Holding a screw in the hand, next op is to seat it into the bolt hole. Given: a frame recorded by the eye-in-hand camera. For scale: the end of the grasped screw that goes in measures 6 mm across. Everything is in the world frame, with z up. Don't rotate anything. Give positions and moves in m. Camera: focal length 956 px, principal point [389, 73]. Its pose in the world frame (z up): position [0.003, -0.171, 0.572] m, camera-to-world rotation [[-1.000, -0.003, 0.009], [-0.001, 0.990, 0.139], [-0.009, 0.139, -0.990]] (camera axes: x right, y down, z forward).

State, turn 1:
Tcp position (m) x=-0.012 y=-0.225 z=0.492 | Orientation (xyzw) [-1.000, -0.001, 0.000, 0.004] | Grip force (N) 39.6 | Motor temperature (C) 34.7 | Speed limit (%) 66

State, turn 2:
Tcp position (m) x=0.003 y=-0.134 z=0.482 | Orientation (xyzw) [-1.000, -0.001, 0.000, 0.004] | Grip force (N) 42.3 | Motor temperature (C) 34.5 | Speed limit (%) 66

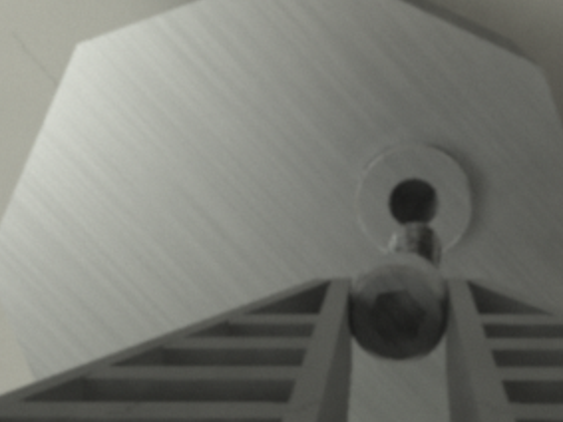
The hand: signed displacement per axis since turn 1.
x=0.015 y=0.091 z=-0.010
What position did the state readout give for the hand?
x=0.003 y=-0.134 z=0.482
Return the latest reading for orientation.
[-1.000, -0.001, 0.000, 0.004]
